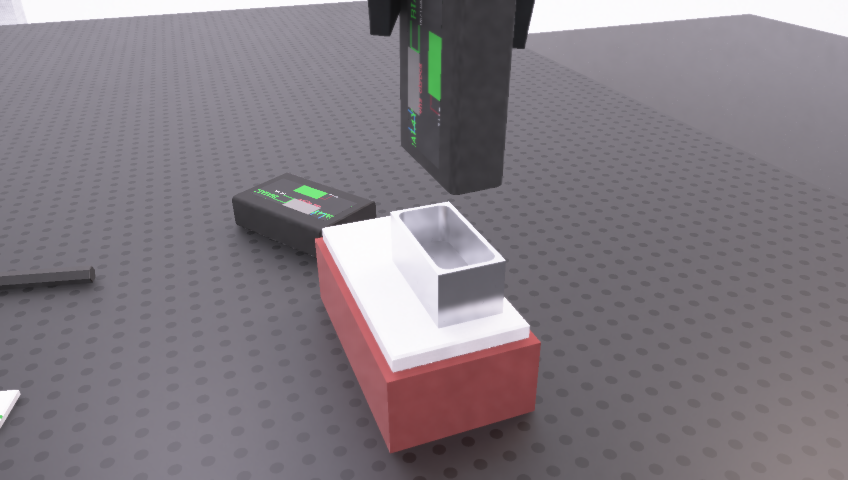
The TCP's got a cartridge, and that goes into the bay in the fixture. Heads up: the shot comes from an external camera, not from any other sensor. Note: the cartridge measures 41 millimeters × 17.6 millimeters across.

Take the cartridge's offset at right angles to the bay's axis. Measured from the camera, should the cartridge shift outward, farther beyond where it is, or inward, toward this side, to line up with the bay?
Outward
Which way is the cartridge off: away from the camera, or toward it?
toward
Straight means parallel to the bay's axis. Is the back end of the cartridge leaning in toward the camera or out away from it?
toward
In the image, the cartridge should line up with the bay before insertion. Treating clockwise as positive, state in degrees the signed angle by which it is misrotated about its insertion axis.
-2.6°
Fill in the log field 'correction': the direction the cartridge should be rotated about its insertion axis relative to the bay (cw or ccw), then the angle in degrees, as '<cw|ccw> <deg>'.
cw 2.6
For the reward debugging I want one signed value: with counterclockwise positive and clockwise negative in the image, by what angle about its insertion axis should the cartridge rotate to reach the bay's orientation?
-2.6°
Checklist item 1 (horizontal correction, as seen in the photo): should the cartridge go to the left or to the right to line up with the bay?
Left
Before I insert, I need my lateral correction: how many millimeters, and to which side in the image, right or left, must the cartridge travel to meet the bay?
1 mm, left
